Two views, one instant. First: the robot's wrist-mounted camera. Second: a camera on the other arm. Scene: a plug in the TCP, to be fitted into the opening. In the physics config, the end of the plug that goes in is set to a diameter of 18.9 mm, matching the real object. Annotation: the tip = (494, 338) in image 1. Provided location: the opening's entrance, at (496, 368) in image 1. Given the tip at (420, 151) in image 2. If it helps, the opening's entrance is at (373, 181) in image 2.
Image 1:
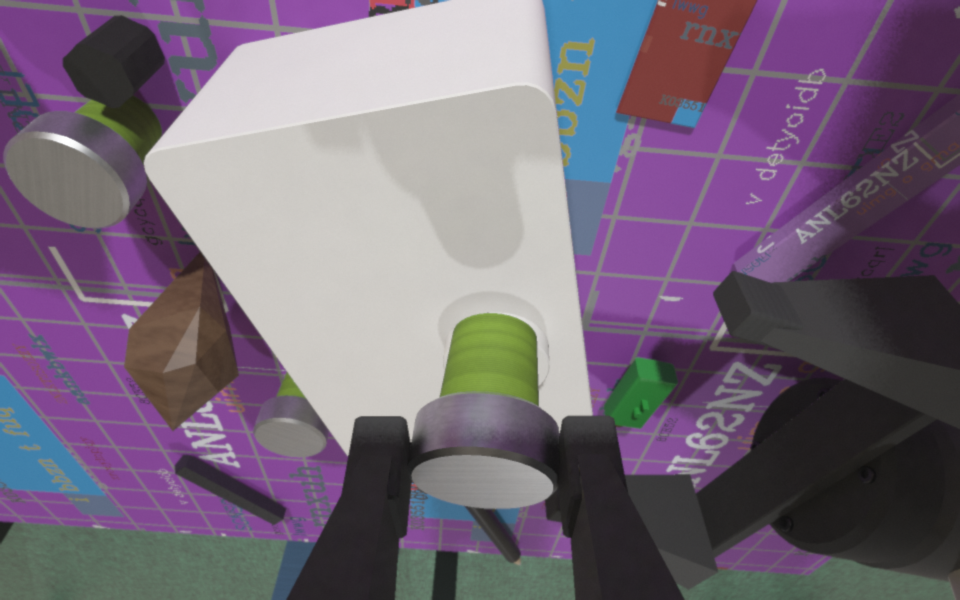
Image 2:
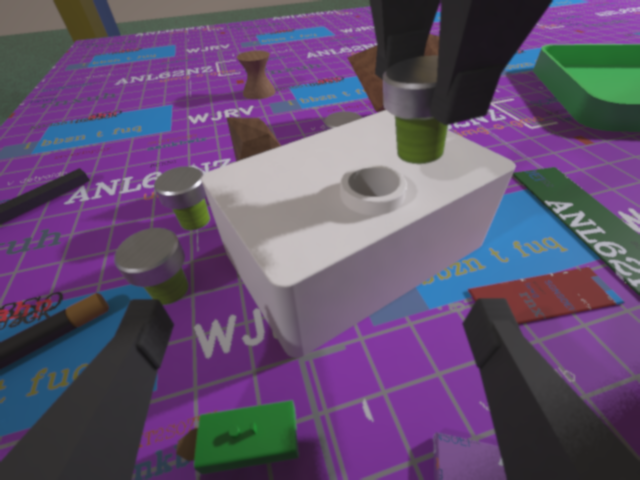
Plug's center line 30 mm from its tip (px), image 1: (482, 480)
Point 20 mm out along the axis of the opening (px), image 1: (494, 441)
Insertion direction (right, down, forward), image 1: [0.04, -0.71, 0.70]
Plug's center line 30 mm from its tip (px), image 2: (423, 71)
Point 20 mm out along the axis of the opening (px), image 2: (377, 134)
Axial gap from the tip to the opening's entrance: 8 mm
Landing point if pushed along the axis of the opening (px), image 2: (416, 169)
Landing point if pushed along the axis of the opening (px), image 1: (495, 310)
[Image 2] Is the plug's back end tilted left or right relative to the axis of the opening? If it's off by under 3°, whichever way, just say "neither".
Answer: Left
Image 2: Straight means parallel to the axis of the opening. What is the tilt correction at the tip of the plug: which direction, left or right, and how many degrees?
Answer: Left, 7°
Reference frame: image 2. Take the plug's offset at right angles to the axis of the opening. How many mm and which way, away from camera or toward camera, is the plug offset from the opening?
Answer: 12 mm away from the camera.
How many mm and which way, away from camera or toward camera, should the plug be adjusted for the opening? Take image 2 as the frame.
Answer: 12 mm toward the camera.
